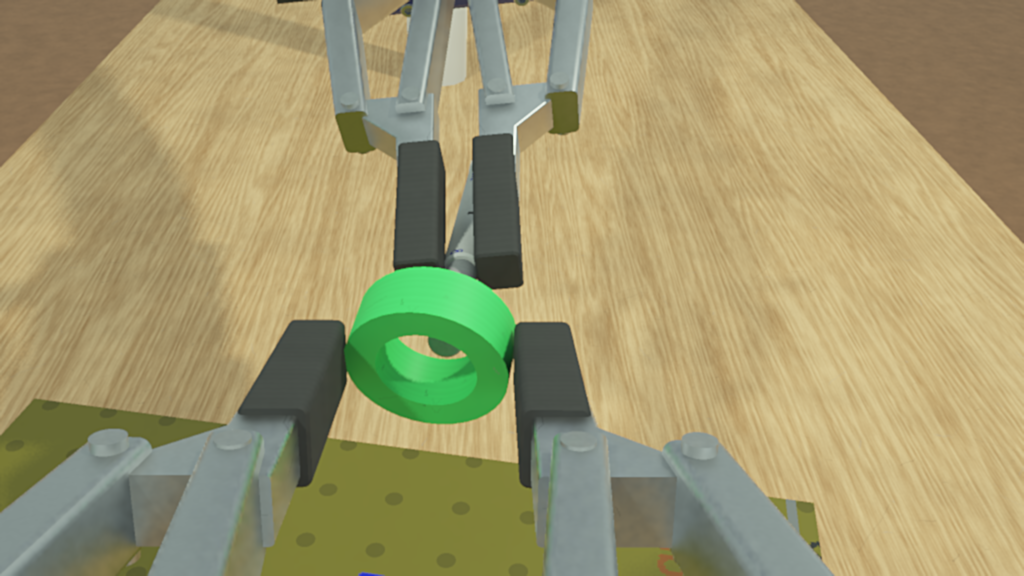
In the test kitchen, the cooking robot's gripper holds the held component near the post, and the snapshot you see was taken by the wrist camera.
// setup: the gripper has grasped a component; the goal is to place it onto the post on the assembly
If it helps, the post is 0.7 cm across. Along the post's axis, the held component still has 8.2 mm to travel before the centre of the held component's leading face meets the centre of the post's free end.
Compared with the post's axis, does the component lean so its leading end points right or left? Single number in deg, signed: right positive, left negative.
1

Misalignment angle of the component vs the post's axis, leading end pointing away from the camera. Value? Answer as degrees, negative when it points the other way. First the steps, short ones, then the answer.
If it were straight, the component would be seen about 27° from end-on
It's seen about 48° from end-on
Its tail end leans 48 - 27 = 21° away from the camera, so its leading end points toward the camera
=> -21

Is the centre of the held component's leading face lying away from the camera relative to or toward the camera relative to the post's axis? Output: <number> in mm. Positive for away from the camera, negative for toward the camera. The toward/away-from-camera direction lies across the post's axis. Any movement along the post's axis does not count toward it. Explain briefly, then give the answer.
Leading end at (438, 325), post at (445, 342)
Gap along the axis ≈ 8.2 mm
Pushed straight on, it lands at (443, 306)
Its miss has a component of 35.0 px toward the camera
Scale that way ≈ 4.74 px/mm
Offset = 35.0 / 4.74 = 7.4 mm
=> -7.4
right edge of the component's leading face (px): (515, 344)
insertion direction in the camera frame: [0.04, -0.40, 0.91]
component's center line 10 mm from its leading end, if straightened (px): (431, 351)
